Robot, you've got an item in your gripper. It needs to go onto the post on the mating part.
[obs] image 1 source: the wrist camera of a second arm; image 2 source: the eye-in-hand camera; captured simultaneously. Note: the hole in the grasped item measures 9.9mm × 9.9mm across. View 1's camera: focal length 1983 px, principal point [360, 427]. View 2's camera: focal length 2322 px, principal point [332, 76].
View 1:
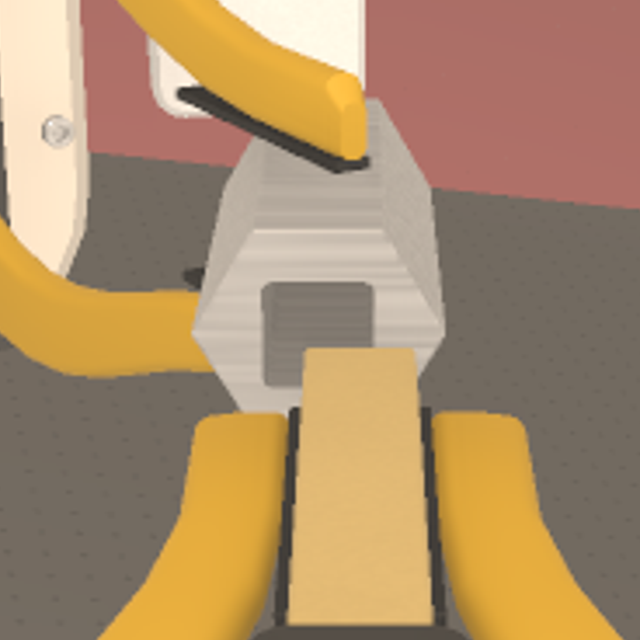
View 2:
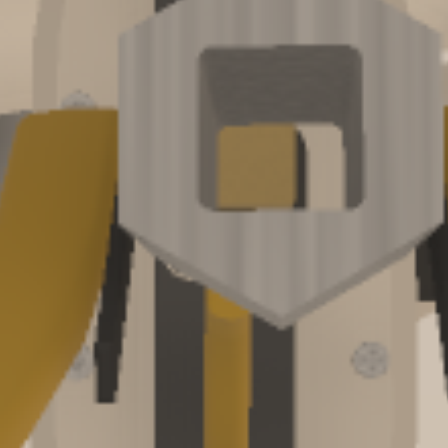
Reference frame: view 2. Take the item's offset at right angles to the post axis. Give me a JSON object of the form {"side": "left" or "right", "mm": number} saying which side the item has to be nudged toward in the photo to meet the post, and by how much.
{"side": "left", "mm": 3.5}
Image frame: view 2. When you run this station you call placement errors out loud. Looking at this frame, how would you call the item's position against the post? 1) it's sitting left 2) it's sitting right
2
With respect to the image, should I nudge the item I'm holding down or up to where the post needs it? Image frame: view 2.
up
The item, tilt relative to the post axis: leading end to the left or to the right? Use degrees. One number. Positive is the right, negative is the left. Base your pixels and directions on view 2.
2
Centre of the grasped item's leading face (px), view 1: [318, 335]
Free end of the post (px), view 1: [360, 398]
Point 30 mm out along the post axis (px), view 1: [360, 275]
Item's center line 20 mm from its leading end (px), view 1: [322, 262]
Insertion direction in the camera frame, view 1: [0.00, 0.42, -0.91]
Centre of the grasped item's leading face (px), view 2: [280, 187]
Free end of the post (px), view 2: [236, 148]
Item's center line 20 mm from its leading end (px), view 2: [280, 165]
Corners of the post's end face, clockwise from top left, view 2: [178, 90], [294, 90], [295, 205], [178, 206]
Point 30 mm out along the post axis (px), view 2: [240, 107]
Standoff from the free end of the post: 5.8 mm
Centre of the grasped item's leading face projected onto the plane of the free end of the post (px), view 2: [278, 192]
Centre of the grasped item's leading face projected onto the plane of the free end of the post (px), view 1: [317, 361]
